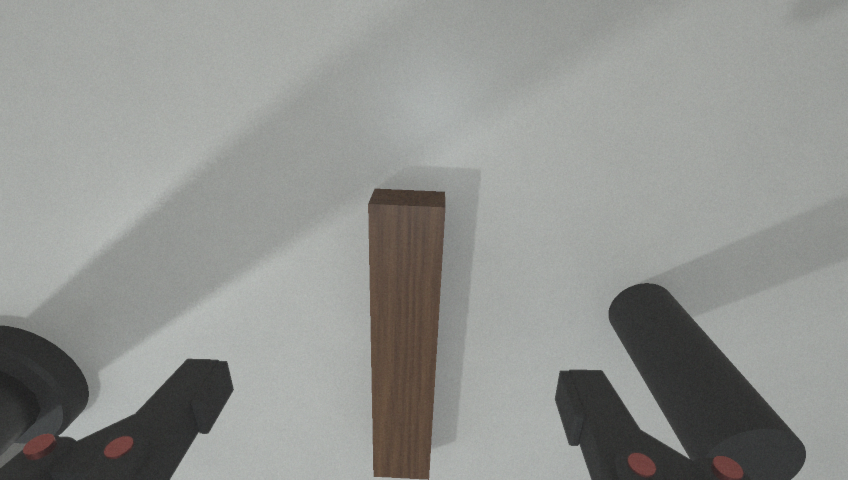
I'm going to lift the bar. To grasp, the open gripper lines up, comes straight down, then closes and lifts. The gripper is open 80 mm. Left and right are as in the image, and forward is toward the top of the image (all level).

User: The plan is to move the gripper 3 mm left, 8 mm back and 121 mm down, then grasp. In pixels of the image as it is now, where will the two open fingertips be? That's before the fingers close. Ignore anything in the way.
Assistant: (332, 217) and (491, 220)

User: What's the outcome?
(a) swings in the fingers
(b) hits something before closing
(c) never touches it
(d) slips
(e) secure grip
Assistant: c
